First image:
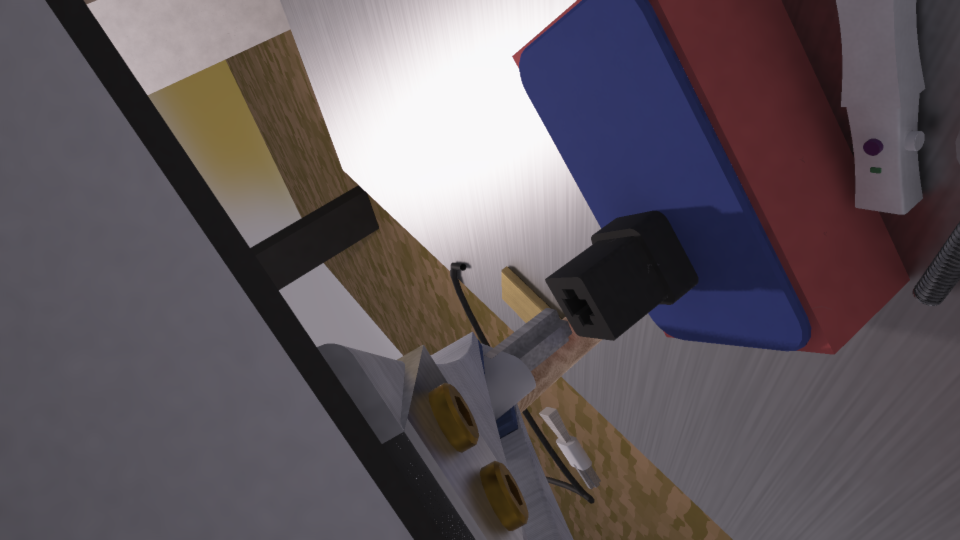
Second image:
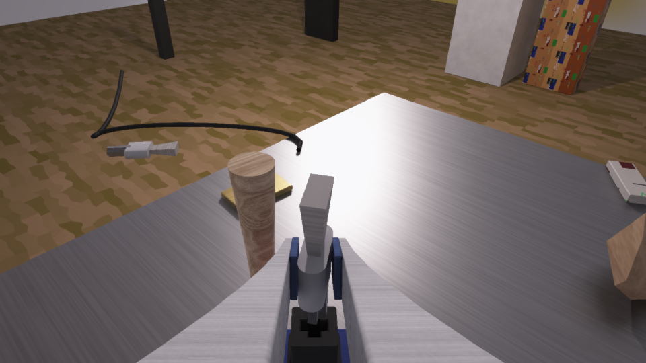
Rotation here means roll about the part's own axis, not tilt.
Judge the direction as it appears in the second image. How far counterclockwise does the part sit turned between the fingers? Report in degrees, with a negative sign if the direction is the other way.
-11.4
